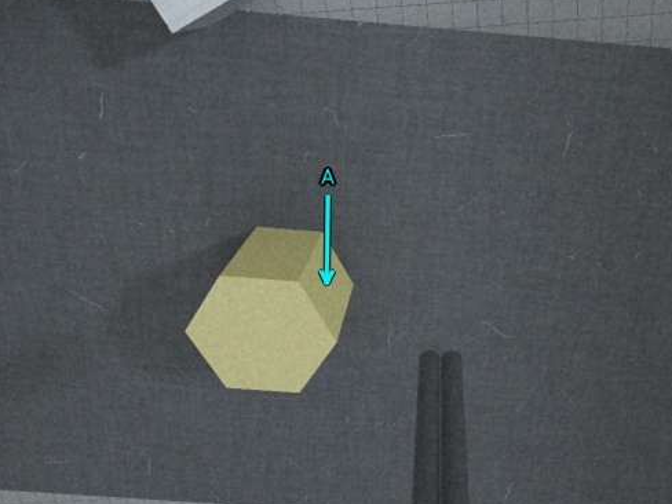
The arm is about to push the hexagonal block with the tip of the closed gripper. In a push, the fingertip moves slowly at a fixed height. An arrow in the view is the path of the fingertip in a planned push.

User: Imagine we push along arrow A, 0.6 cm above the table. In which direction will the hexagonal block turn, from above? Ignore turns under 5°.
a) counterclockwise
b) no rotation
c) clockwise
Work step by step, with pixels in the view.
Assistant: The push goes from [327, 196] to [326, 282].
In the view, it goes mostly down.
The center of mass is at [276, 305]. Projected to the push's height, it's at [286, 287].
The push's line passes right of the center of mass.
Pushing down, right of the center of mass, turns it clockwise.
Answer: c
